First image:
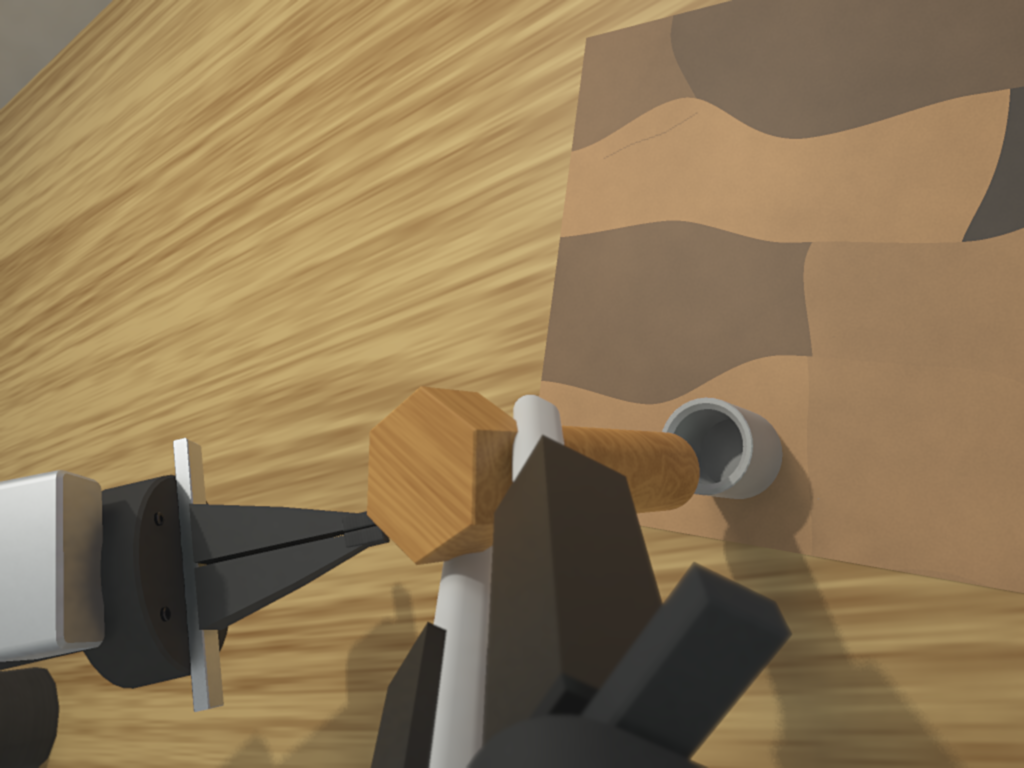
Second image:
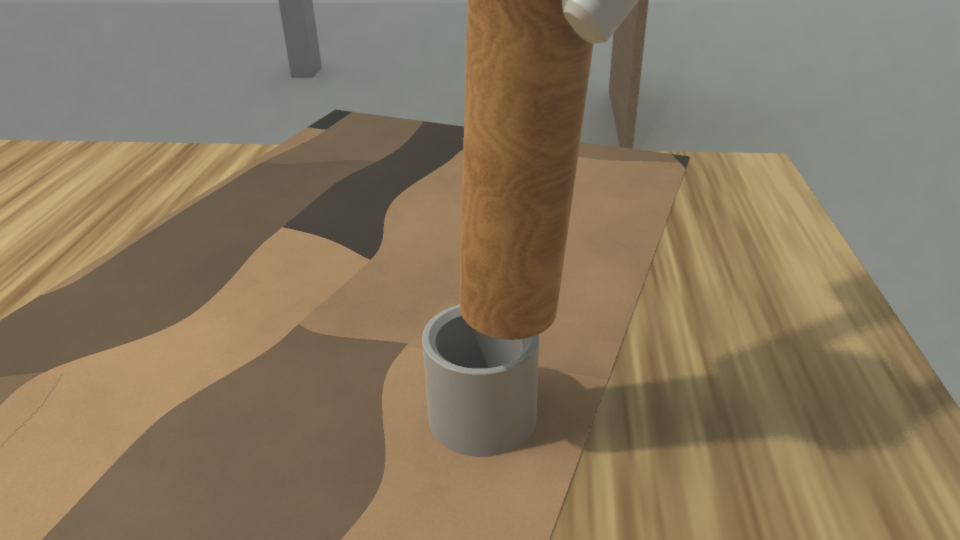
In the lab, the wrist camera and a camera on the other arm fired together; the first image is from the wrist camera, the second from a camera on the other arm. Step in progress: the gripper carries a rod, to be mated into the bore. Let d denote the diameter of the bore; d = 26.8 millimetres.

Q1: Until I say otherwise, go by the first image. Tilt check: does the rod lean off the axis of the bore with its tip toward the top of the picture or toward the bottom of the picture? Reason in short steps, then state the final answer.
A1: Tip at (663, 471)
50 mm back along its center line: (579, 472)
If it were straight, that would be at (588, 459)
The difference has a component of 14.9 px toward the bottom of the picture
At about 3.49 px/mm, that's 14.9 / 3.49 = 4.3 mm
Its back end leans asin(4.3 / 50) = 5° that way, so its tip points toward the top of the picture
Answer: up
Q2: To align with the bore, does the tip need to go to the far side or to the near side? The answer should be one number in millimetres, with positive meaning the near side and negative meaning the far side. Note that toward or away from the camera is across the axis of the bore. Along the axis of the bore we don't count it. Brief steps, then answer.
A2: The first image: tip at (663, 471), bore at (704, 445)
The second image: tip at (508, 306), bore at (480, 334)
Let g be the gap along the axis, d the offset away from the first image's camera, and s the offset downward in the first image
s ≈ 11.3 mm
In the first image it looks 11.0 mm out along the axis: 0.39 g + 0.92 d - 0.05 s = 11.0
In the second image it looks 7.4 mm out along the axis: 0.79 g - 0.55 d - 0.28 s = 7.4
Solving: g = 17.1 mm, d = 5.3 mm
Answer: +5.3
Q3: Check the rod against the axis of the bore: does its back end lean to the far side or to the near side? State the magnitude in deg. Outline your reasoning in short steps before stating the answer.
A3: Tip at (663, 471)
50 mm back along its center line: (579, 472)
If it were straight, that would be at (588, 459)
The difference has a component of 6.9 px to the far side
At about 3.0 px/mm, that's 6.9 / 3.0 = 2.3 mm
Its back end leans asin(2.3 / 50) = 3° that way, so its tip points to the near side
Answer: far side, 3°
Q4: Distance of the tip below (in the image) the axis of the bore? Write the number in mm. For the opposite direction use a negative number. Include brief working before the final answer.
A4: Tip at (663, 471), bore at (704, 445)
Gap along the axis ≈ 17.0 mm
Pushed straight in, it lands at (684, 474)
Its miss has a component of 31.8 px toward the bottom of the picture
Scale that way ≈ 2.83 px/mm
Offset = 31.8 / 2.83 = 11.2 mm
Answer: +11.2
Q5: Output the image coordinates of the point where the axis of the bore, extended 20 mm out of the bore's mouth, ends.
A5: (680, 440)
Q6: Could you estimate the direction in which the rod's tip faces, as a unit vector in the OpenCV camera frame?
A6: [0.64, 0.09, 0.77]
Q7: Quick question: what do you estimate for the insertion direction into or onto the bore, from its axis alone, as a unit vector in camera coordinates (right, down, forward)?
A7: [0.59, 0.17, 0.79]
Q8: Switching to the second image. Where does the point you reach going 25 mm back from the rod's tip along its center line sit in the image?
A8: (514, 229)
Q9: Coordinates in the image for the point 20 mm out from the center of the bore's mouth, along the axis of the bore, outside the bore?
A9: (479, 277)
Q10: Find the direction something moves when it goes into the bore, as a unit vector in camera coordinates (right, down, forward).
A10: [0.02, 0.84, 0.54]
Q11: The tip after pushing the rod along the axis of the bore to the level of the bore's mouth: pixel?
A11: (507, 355)
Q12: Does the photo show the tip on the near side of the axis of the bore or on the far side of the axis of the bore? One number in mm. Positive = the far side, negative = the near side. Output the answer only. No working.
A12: -9.7
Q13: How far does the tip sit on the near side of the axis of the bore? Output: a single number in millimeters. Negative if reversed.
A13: +9.7
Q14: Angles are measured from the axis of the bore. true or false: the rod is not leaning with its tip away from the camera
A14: false
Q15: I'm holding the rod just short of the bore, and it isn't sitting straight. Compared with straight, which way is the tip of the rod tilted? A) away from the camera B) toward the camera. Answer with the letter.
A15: A
